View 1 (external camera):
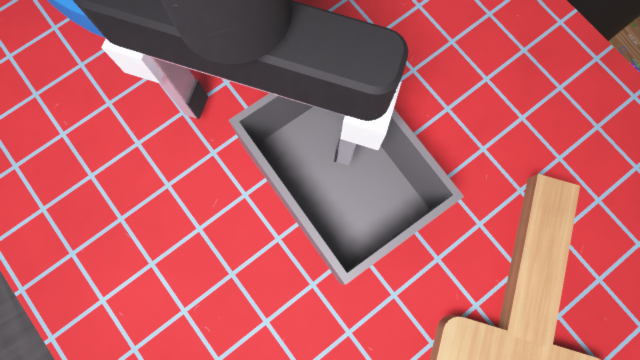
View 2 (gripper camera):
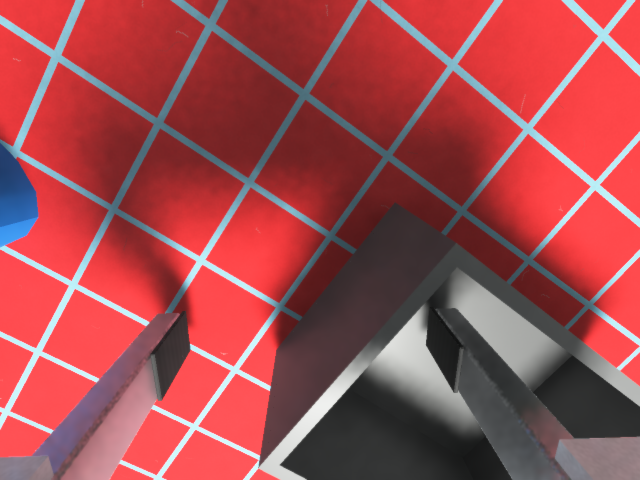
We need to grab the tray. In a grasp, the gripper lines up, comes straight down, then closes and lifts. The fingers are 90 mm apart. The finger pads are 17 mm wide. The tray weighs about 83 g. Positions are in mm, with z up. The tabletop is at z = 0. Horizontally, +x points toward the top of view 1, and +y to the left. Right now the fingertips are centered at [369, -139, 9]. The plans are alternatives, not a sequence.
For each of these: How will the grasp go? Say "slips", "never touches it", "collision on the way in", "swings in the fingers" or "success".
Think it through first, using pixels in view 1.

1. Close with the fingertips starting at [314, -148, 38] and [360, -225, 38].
Open fingertips: [277, 206] and [415, 126]
Their height above the table: 38 mm
Way in: clear.
The fingers overlap it by 14 mm from their tips.
Width at the pads: 77 mm
Once gripped, the pads press on it about 5° from head-on.
Weight: about 83 g
Center of mass: [341, 171], 6 mm horizontally from the middle of where it's gripped
The pads can hold that.
Answer: success

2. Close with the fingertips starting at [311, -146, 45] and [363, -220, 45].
Open fingertips: [273, 209] and [408, 117]
Their height above the table: 45 mm
Way in: clear.
The fingers overlap it by 7 mm from their tips.
Width at the pads: 76 mm
Once gripped, the pads press on it head-on.
Weight: about 83 g
Center of mass: [341, 171], 5 mm horizontally from the middle of where it's gripped
The pads can hold that.
Answer: success

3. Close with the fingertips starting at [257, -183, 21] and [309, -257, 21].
Open fingertips: [342, 312] and [467, 219]
Their height above the table: 21 mm
Way in: clear.
Between the pads: nothing. They close 4 mm to the side of it.
Answer: never touches it
